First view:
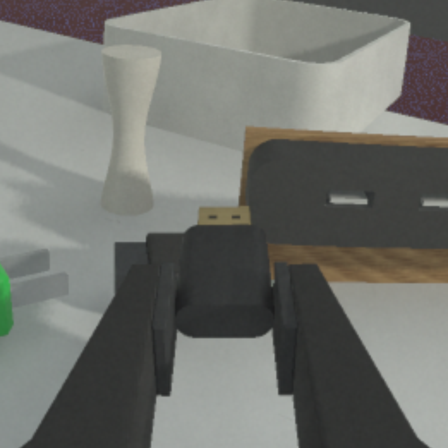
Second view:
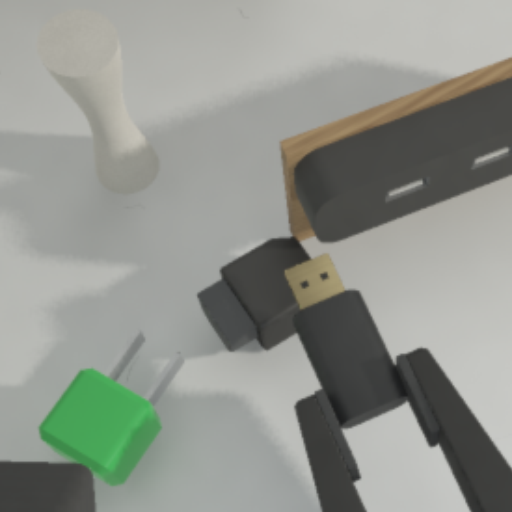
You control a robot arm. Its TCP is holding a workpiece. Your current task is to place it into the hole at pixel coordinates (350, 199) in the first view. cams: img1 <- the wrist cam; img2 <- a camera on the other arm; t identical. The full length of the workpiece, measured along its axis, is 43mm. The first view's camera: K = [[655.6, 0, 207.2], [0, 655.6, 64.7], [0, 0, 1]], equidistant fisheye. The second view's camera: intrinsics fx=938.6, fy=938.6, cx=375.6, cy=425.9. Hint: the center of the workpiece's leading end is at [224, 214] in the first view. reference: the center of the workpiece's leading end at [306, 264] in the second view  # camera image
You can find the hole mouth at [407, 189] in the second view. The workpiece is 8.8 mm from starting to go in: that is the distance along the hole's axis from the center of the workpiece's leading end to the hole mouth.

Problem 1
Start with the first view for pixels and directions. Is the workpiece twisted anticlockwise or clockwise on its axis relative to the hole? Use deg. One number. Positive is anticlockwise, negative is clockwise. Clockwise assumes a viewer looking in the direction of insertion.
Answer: 5
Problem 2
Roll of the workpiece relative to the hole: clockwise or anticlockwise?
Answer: anticlockwise
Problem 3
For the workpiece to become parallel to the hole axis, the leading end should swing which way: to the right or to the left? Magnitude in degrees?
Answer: 0 deg
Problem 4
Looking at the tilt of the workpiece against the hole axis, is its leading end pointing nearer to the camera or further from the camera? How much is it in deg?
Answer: 0 deg
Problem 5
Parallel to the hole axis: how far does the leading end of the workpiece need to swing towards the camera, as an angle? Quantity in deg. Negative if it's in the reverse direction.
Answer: 0
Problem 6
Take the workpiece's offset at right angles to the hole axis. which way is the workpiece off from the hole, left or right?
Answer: left
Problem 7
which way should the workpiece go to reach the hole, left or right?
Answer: right
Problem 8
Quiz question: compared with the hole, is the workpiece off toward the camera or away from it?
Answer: Toward it
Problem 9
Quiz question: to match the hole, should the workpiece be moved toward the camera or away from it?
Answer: Away from it
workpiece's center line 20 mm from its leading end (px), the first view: [224, 257]
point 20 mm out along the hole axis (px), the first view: [365, 237]
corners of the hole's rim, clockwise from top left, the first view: [327, 189], [375, 191], [372, 208], [325, 206]
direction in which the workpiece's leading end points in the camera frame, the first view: [0.02, -0.25, 0.97]
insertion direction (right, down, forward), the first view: [0.02, -0.25, 0.97]
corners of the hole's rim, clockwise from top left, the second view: [386, 192], [430, 176], [428, 186], [385, 202]
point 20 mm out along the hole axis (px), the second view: [440, 254]
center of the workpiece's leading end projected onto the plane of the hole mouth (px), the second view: [293, 235]
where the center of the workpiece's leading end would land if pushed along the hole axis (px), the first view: [224, 198]
